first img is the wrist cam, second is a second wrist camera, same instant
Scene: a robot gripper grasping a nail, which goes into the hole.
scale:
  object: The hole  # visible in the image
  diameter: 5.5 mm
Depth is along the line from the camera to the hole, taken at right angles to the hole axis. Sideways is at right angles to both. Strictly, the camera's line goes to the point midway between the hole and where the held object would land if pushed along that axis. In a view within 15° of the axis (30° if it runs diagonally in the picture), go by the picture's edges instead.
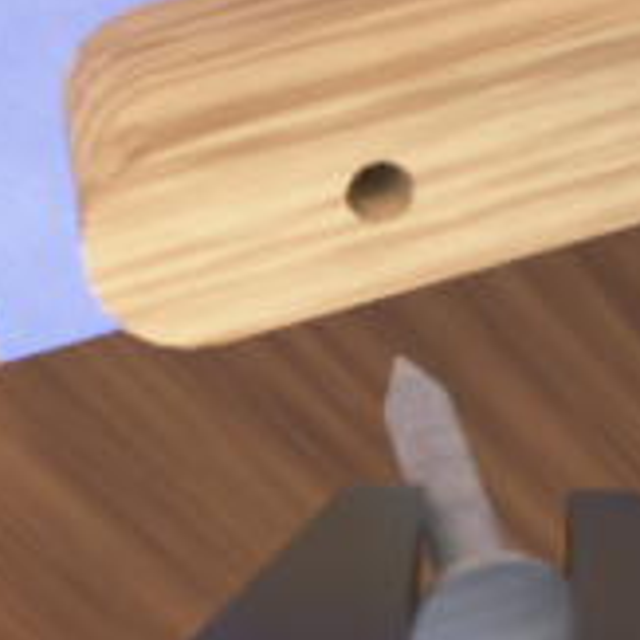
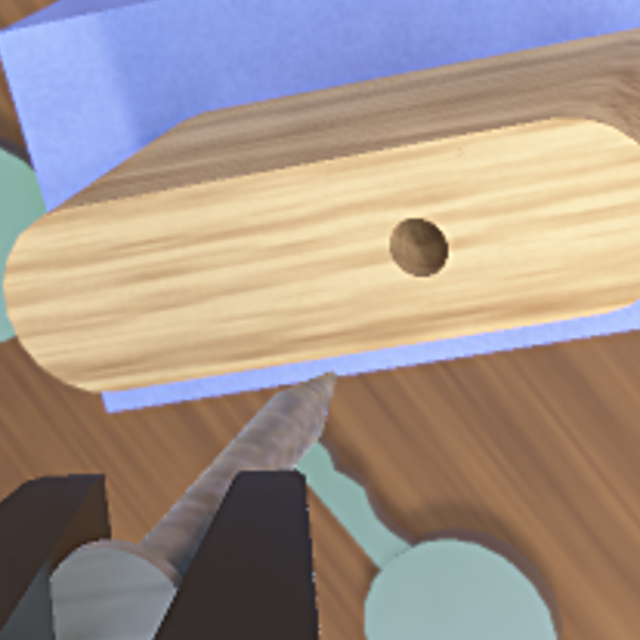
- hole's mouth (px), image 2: (418, 247)
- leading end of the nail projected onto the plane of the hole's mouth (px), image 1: (344, 195)
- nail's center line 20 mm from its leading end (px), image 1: (453, 512)
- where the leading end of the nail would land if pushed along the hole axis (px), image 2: (449, 249)
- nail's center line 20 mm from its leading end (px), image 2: (213, 511)

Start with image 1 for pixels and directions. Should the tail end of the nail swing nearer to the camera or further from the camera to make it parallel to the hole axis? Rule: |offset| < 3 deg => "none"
none

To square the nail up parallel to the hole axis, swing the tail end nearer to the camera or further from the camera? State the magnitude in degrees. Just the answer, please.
2 deg further
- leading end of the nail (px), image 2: (332, 374)
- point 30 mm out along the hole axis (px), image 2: (271, 398)
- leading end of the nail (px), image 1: (399, 360)

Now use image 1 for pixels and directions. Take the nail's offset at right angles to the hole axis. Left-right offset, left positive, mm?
3 mm

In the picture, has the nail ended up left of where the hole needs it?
Yes
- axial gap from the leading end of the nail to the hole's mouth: 25 mm
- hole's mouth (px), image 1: (380, 192)

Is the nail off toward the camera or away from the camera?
toward the camera

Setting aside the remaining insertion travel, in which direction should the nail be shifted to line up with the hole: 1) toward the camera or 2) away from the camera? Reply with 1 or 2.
2
